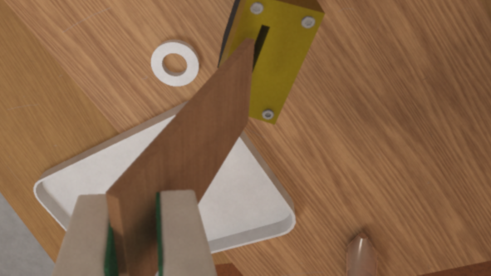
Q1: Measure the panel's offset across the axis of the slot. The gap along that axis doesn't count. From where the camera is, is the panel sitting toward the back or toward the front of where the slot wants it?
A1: front

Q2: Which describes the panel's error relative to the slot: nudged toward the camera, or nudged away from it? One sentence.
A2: It's nudged toward the camera.

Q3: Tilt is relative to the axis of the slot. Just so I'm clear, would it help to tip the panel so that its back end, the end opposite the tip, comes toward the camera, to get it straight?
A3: Yes

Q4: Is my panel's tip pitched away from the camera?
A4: No.

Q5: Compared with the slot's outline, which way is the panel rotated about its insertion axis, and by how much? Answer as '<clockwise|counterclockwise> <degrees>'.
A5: counterclockwise 14

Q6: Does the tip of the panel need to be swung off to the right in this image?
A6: No.

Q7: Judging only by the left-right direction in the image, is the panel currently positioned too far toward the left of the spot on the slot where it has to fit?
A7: Yes

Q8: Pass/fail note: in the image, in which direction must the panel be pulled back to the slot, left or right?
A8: Right

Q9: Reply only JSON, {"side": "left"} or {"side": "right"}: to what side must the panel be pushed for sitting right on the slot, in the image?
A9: {"side": "right"}
